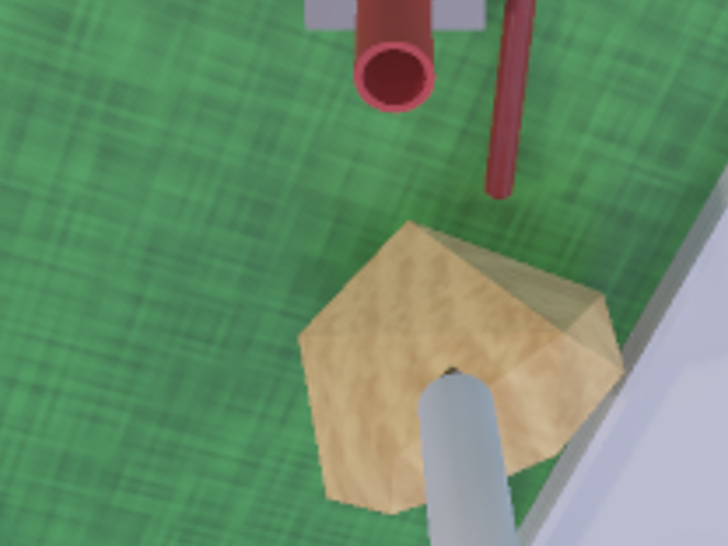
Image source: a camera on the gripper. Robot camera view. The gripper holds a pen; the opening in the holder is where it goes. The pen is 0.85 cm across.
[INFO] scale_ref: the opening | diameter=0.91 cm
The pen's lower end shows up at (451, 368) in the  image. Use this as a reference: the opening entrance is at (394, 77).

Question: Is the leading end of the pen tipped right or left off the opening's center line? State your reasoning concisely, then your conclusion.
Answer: Leading end at (451, 368)
30 mm back along its center line: (467, 492)
If it were straight, that would be at (459, 534)
The difference has a component of 8.7 px right
At about 9.76 px/mm, that's 8.7 / 9.76 = 0.9 mm
Its tail end leans asin(0.9 / 30) = 2° that way, so its leading end points left
Answer: Left
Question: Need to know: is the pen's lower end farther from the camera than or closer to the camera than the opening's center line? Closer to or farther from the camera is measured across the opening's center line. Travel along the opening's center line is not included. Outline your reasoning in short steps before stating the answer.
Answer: Leading end at (451, 368), opening at (394, 77)
Gap along the axis ≈ 63.2 mm
Pushed straight in, it lands at (438, 121)
Its miss has a component of 44.7 px farther from the camera
Scale that way ≈ 6.08 px/mm
Offset = 44.7 / 6.08 = 7.4 mm
Answer: Farther
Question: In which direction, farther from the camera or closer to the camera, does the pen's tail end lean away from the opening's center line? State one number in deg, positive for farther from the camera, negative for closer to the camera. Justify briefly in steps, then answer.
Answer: If it were straight, the pen would be seen about 35° from end-on
It's seen about 25° from end-on
Its tail end leans 35 - 25 = 10° closer to the camera, so its leading end points farther from the camera
Answer: -10
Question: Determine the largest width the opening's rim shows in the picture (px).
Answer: 64
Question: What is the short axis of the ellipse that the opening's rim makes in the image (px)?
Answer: 56
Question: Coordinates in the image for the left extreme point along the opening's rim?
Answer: (362, 78)
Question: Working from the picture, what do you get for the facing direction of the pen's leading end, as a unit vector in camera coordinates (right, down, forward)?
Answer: [-0.22, -0.35, 0.91]
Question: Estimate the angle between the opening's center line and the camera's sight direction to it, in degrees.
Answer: 26
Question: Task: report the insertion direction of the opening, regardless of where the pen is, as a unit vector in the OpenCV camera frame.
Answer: [-0.18, -0.51, 0.84]
